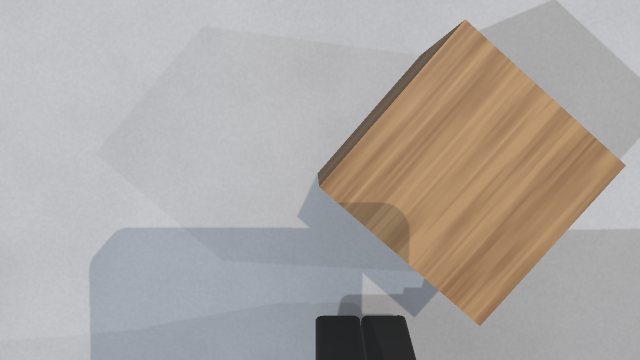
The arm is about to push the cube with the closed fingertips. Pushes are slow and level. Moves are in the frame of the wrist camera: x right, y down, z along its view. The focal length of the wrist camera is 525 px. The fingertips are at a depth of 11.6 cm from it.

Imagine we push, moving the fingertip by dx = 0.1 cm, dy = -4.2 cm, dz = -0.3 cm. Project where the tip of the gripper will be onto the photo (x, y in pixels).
(366, 143)

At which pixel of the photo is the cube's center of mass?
(445, 170)

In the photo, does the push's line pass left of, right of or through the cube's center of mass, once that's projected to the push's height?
Left of it

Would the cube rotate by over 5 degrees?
Yes
